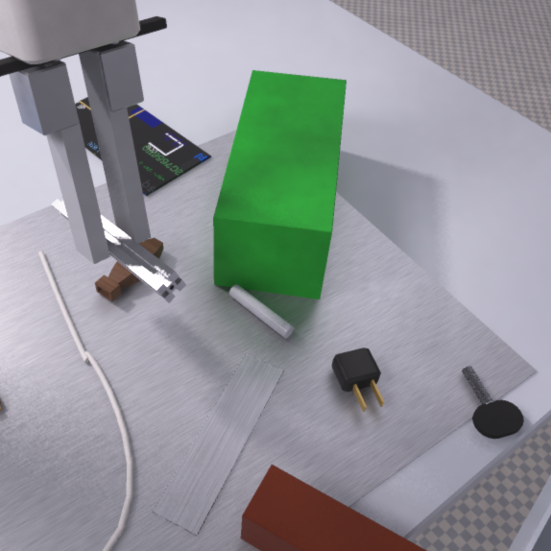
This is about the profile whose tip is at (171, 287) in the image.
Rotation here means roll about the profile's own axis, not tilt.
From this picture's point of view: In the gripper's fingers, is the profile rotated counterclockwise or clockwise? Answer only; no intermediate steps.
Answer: counterclockwise
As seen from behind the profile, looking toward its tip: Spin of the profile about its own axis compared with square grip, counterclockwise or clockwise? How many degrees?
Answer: clockwise, 26°
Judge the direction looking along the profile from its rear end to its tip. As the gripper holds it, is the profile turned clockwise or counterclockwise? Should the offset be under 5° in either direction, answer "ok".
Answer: clockwise
